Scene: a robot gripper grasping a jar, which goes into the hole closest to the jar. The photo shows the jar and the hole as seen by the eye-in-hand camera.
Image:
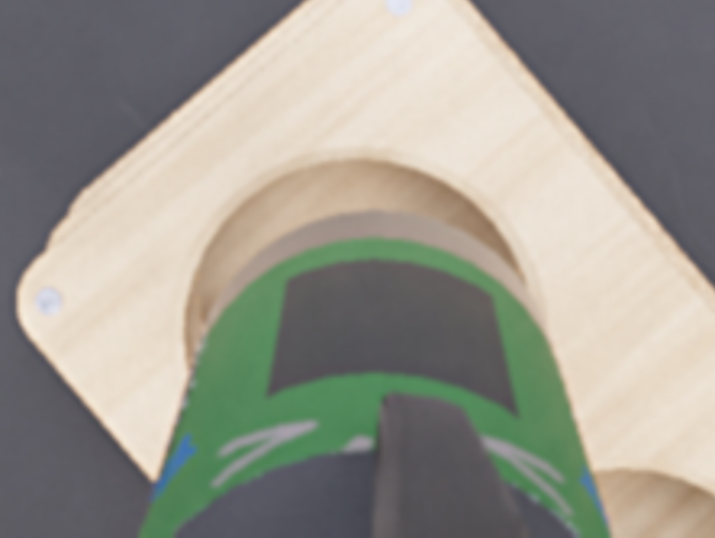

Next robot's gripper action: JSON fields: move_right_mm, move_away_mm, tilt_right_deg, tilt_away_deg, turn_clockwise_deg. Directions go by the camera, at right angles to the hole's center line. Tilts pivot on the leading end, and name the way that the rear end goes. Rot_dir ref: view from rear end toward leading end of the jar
{"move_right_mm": -2.6, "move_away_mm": -0.7, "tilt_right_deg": 0, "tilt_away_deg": 0, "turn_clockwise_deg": 0}

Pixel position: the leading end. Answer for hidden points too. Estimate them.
(375, 389)

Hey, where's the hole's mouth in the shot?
(358, 337)

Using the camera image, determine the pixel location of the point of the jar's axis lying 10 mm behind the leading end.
(375, 416)

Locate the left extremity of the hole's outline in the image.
(181, 334)

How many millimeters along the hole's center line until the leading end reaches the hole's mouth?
20.3 mm

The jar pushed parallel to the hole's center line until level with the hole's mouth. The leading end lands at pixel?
(375, 341)
